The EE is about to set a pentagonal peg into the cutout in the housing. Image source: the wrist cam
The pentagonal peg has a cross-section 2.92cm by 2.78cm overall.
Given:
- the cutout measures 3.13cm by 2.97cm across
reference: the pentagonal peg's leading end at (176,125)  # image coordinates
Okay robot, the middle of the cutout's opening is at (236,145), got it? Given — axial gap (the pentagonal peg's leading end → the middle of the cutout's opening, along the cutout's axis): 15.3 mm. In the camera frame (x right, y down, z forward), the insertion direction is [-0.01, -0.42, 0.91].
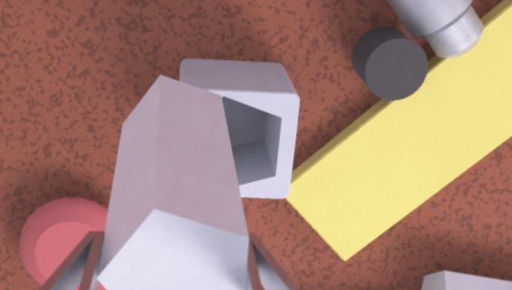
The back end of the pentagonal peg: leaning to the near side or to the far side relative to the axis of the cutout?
Far side
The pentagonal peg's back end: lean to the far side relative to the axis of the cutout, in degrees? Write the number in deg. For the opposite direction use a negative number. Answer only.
2
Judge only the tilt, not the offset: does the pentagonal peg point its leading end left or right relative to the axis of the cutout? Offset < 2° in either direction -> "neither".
neither
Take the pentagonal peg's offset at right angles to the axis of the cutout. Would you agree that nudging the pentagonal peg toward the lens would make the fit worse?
Yes
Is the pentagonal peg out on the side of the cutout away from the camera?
No
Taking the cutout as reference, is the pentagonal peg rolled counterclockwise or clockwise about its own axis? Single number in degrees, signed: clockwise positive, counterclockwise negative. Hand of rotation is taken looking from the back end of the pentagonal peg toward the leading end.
-1
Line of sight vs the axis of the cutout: 20°
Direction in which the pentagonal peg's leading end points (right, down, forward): [-0.03, -0.46, 0.89]
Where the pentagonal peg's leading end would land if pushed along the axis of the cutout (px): (176,109)
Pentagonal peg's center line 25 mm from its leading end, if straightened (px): (175,155)
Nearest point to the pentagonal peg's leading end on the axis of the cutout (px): (239,162)
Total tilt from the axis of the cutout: 3°
